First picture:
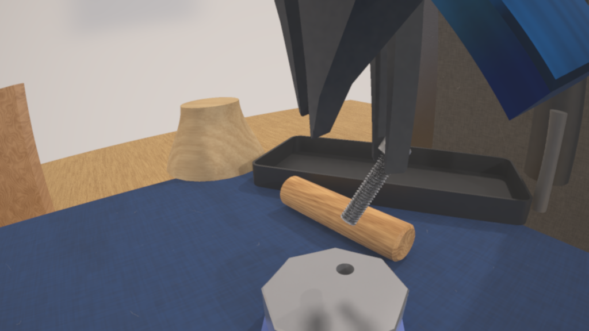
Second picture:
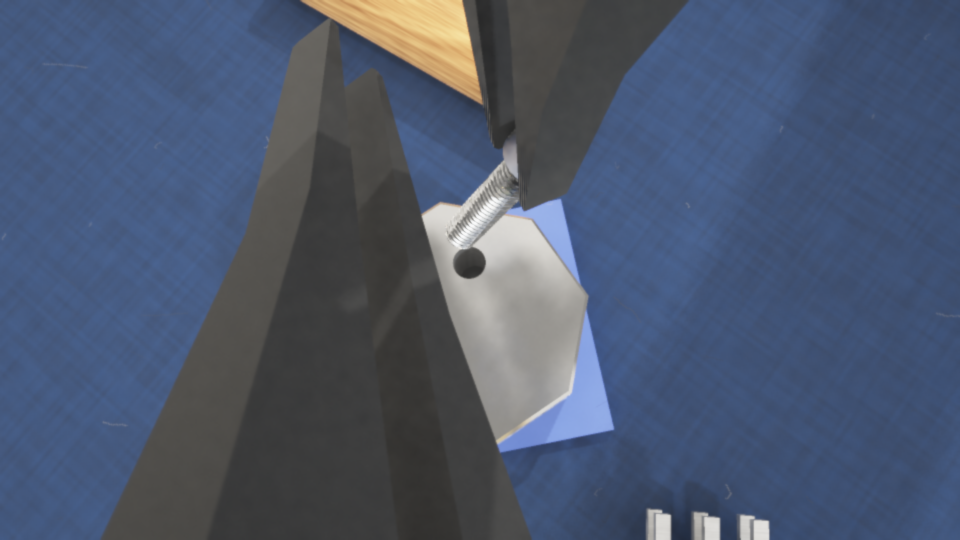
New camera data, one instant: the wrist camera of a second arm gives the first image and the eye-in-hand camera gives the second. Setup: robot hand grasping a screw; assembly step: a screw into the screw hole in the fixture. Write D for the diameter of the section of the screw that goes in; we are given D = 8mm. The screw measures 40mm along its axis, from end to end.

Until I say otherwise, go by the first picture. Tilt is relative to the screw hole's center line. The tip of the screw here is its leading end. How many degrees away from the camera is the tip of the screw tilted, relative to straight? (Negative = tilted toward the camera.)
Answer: -10°
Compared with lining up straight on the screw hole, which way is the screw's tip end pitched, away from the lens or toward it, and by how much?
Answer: Toward the lens, 10°
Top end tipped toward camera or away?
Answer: away
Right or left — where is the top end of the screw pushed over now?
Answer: It is pushed over to the right.
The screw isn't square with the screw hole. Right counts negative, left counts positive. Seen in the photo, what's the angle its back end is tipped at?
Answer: -31°
